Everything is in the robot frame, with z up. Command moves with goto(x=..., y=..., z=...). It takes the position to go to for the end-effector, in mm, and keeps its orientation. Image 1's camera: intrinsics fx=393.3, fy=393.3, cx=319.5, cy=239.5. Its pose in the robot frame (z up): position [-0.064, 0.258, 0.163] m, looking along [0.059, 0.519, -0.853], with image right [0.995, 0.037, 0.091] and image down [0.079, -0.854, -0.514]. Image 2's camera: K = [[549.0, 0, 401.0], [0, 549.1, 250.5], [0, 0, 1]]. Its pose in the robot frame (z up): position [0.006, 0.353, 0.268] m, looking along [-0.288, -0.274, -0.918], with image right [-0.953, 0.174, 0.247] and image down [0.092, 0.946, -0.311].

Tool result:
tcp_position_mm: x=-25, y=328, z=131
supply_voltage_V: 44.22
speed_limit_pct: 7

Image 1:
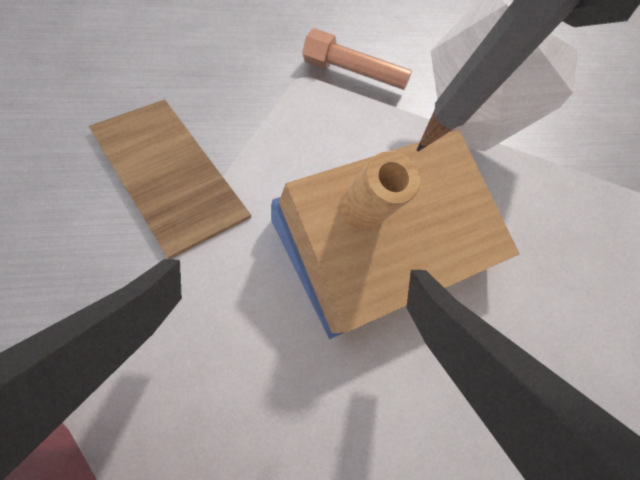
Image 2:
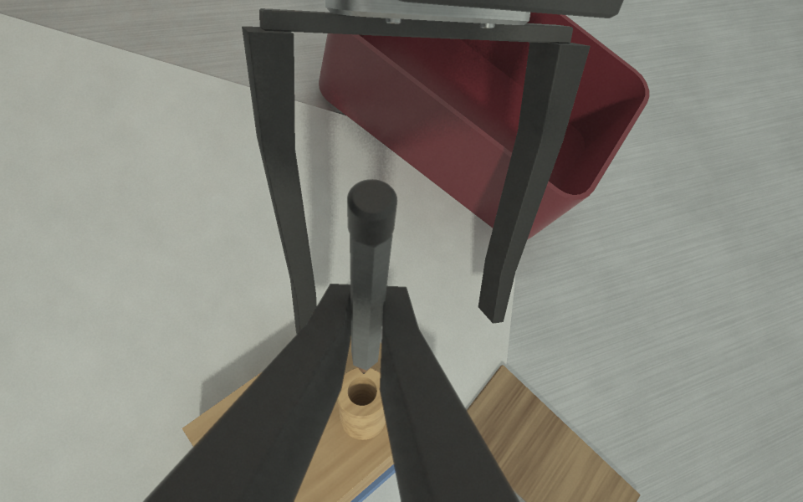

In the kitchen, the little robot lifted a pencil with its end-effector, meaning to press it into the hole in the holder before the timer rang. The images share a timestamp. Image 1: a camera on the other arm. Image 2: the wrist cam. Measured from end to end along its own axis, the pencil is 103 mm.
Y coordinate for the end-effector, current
328 mm

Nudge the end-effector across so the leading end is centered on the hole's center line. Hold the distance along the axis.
goto(x=-24, y=328, z=131)
